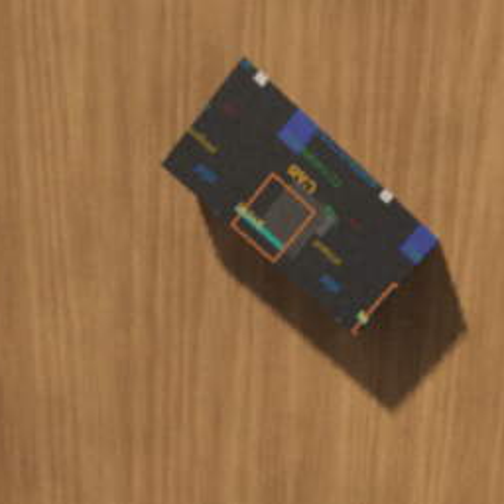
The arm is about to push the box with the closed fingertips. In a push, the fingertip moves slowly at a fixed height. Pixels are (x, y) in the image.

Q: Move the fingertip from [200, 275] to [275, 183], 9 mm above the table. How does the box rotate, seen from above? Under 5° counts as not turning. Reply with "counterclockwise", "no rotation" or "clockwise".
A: clockwise
